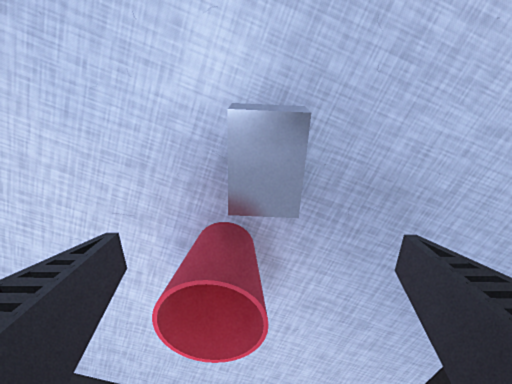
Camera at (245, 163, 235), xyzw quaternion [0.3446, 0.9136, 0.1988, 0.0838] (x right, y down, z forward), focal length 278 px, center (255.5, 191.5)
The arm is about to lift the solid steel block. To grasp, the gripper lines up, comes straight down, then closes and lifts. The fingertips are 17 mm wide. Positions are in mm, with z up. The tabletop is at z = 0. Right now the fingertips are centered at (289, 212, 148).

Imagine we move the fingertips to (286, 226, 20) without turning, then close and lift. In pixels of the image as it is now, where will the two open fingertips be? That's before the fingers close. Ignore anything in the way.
(208, 163) and (339, 163)

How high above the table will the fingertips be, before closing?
20 mm

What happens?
It's held firmly, and lifts cleanly.
